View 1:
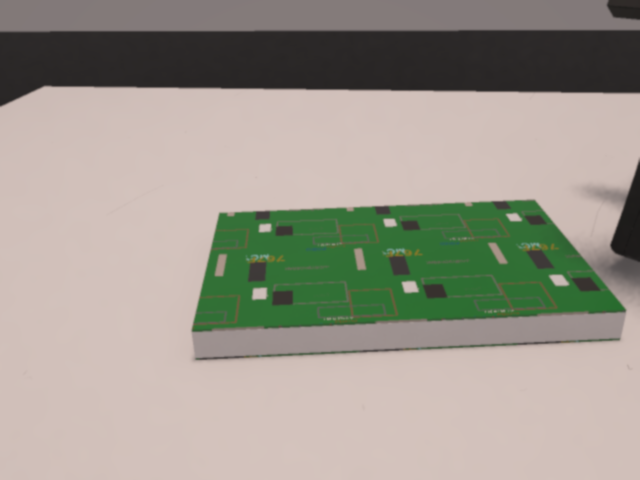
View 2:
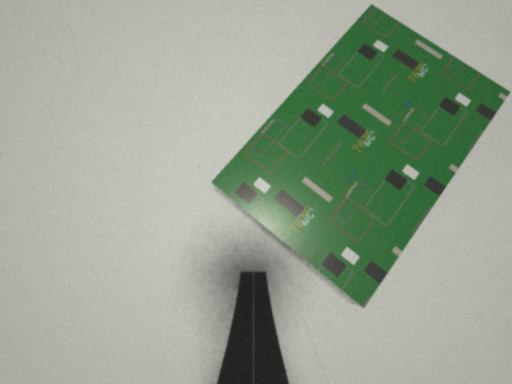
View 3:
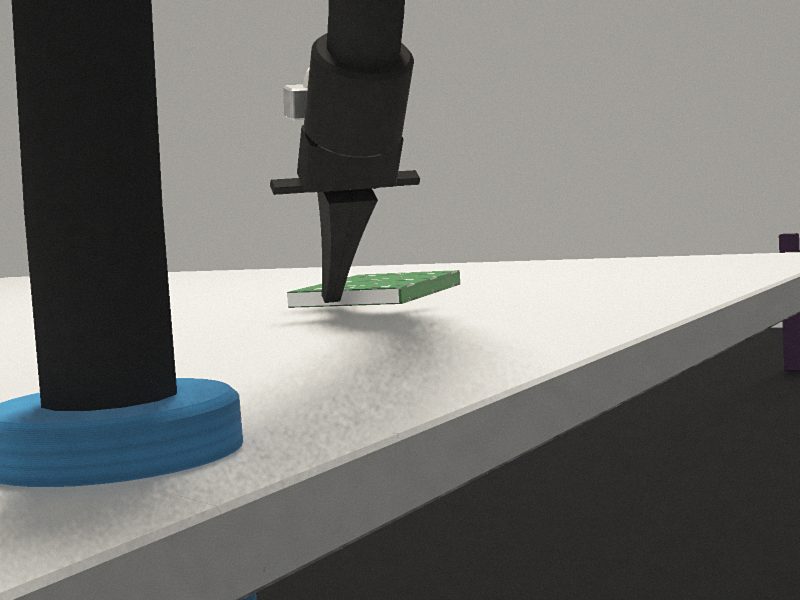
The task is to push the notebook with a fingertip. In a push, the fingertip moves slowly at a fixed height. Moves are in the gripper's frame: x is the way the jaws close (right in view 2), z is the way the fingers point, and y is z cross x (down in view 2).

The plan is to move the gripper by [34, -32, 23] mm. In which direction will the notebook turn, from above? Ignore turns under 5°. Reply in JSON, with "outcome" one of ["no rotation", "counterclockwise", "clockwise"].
{"outcome": "no rotation"}
